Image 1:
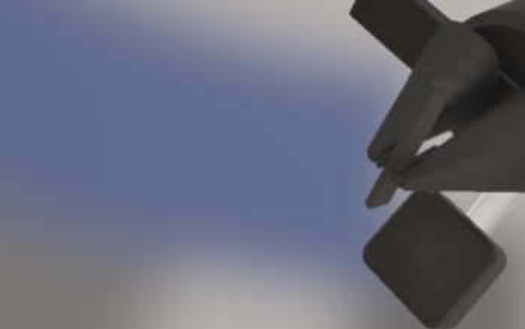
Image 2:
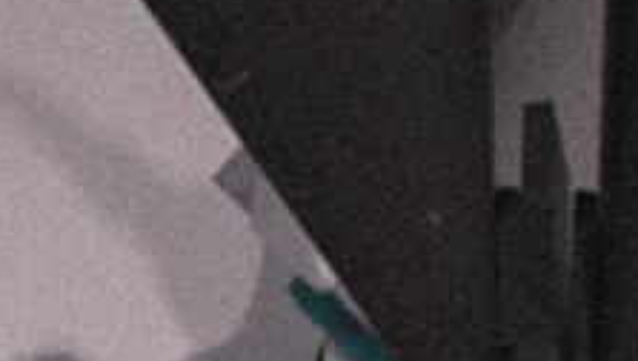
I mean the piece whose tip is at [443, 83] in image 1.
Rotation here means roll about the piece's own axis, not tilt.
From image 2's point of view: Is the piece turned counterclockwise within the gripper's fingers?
yes
